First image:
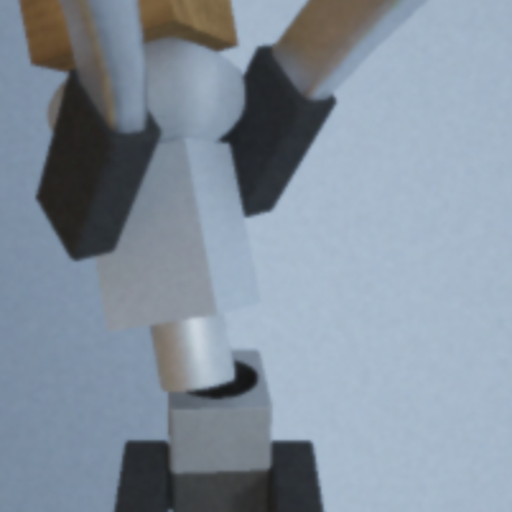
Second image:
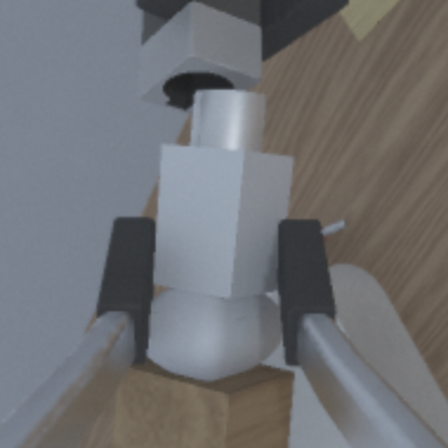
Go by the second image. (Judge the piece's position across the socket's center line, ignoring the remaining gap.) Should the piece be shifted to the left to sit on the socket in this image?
Yes
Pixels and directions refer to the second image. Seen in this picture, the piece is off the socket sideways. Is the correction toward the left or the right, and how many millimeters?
Toward the left, 8 mm
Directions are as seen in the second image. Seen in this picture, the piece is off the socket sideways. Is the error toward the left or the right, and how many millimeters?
Toward the right, 8 mm
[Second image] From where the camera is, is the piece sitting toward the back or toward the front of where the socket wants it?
front
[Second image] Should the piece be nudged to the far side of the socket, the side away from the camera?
Yes
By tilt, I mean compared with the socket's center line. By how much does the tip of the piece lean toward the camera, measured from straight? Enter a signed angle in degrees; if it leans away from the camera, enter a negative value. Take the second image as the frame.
23°
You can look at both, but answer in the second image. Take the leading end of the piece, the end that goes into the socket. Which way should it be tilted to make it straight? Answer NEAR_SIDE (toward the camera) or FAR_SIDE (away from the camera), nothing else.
FAR_SIDE
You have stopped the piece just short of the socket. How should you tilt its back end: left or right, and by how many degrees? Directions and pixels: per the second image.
Right, 5°
